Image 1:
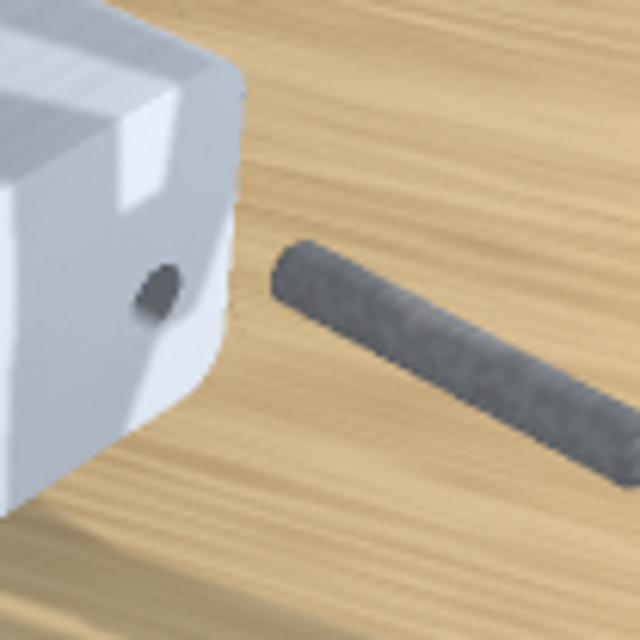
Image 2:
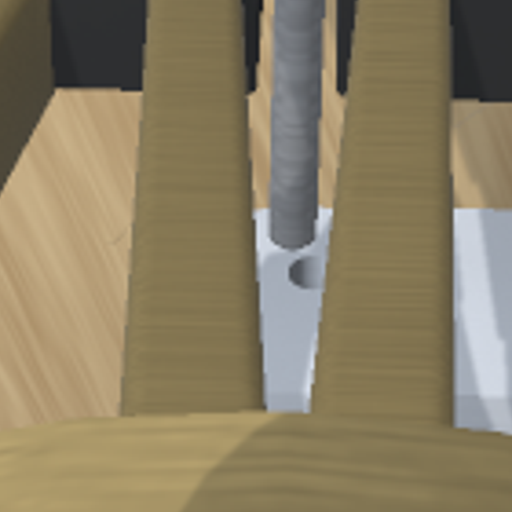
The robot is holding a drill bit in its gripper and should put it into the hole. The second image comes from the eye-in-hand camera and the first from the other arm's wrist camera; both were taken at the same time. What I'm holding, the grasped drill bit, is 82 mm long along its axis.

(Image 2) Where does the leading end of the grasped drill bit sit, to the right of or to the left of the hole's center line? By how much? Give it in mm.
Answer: left, 3 mm
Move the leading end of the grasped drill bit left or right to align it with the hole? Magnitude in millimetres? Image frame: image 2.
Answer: right, 3 mm
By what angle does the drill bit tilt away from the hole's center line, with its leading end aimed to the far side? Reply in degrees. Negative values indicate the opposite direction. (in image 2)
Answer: 0
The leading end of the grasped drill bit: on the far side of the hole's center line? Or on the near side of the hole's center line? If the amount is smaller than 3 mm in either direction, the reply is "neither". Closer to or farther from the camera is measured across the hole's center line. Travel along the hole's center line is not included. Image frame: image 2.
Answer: near side
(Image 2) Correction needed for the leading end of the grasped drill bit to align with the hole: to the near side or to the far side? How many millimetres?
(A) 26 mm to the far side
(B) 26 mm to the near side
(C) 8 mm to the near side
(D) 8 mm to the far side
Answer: D
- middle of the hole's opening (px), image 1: (156, 298)
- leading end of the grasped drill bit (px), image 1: (288, 267)
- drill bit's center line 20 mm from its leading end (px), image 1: (477, 368)
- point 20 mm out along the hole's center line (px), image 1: (337, 392)
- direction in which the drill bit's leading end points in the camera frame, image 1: [-0.66, -0.45, 0.61]
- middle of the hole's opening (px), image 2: (313, 272)
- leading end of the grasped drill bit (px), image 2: (292, 237)
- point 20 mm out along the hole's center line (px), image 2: (314, 146)
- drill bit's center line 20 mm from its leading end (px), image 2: (296, 101)
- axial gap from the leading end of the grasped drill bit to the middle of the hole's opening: 12 mm
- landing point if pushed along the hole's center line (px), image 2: (292, 312)
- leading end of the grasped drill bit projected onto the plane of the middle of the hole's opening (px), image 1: (180, 213)
